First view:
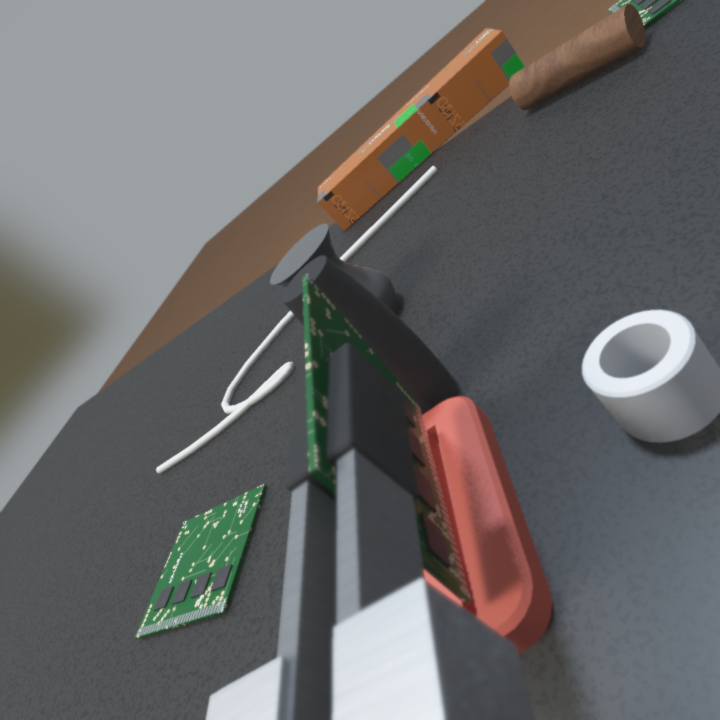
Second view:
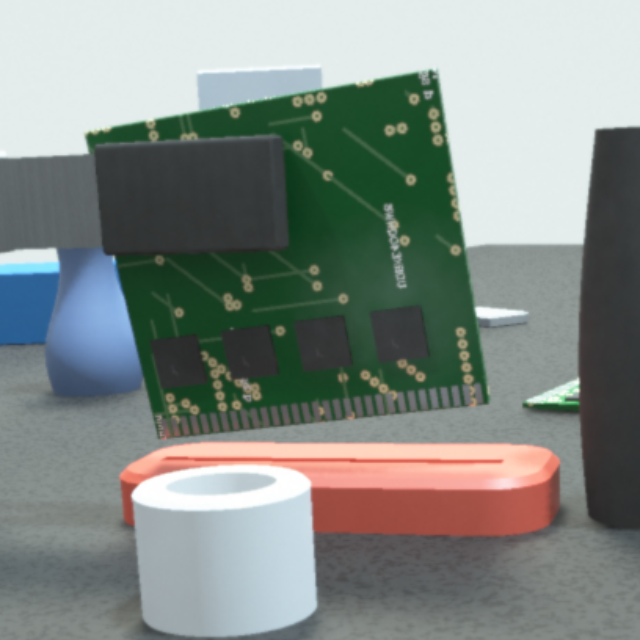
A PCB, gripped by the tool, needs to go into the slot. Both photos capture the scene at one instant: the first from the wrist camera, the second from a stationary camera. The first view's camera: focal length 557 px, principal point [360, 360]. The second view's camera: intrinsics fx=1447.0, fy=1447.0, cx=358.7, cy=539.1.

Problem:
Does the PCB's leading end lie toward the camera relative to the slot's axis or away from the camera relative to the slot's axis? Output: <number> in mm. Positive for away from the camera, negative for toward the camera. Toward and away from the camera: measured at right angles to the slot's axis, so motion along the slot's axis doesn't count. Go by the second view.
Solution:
-2.4
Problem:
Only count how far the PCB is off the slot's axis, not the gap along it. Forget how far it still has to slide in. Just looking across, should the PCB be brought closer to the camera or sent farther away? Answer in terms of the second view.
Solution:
farther away
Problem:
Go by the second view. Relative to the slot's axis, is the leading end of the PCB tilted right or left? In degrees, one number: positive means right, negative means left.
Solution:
8
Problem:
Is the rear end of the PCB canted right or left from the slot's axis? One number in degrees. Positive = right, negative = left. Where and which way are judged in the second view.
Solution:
-8
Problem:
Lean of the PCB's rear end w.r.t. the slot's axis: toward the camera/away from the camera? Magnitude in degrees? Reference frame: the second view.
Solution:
6 degrees toward
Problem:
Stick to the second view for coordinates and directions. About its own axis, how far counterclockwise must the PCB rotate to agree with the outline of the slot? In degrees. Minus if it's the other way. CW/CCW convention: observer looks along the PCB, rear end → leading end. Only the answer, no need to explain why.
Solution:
0
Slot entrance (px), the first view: [447, 505]
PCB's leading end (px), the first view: [438, 487]
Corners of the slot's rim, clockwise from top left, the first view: [426, 430], [435, 424], [478, 615], [465, 622]
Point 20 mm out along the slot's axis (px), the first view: [401, 466]
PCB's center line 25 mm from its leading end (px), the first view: [388, 435]
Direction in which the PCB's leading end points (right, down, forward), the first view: [0.55, 0.62, 0.56]
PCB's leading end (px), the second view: [319, 421]
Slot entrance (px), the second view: [327, 460]
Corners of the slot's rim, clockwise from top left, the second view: [159, 460], [166, 456], [504, 459], [501, 463]
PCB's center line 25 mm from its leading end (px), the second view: [291, 286]
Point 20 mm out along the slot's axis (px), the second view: [321, 352]
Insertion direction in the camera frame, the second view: [0.05, 0.97, 0.25]
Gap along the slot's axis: 7.7 mm
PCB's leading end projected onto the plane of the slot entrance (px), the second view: [321, 463]
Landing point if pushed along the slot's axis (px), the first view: [455, 502]
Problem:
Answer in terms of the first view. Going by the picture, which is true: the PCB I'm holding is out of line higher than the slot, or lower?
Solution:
higher
